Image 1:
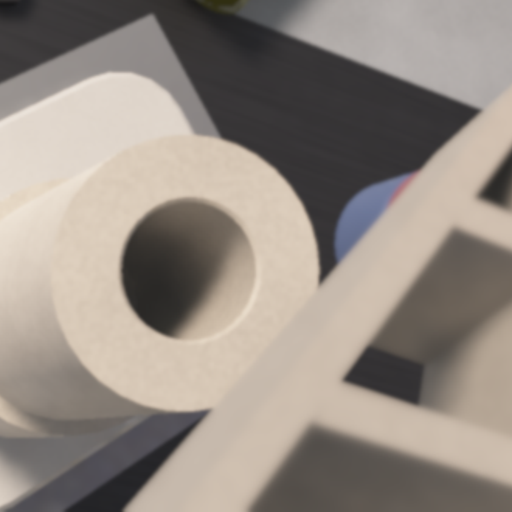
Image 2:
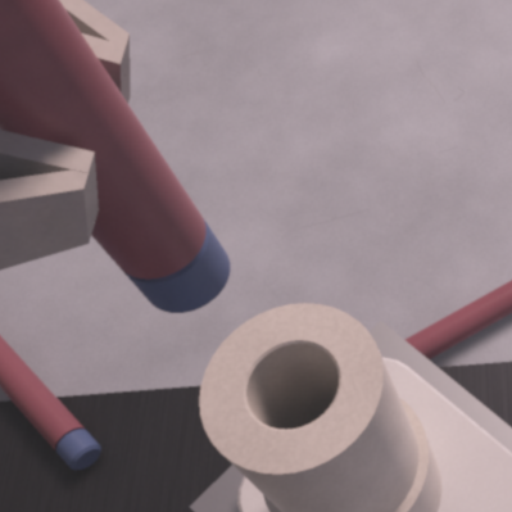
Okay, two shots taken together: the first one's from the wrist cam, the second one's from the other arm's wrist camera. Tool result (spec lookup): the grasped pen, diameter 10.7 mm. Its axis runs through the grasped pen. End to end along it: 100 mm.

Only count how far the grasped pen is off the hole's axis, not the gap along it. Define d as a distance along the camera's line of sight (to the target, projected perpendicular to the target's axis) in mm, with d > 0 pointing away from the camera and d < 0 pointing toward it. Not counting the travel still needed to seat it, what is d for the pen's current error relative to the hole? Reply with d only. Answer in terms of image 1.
1.1

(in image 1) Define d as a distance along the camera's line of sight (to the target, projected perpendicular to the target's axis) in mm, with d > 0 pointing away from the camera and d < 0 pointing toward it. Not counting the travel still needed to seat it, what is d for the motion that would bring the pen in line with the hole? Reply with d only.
-1.1

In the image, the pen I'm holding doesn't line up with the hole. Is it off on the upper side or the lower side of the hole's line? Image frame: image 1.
lower

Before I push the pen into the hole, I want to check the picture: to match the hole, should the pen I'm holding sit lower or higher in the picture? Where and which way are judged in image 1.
higher
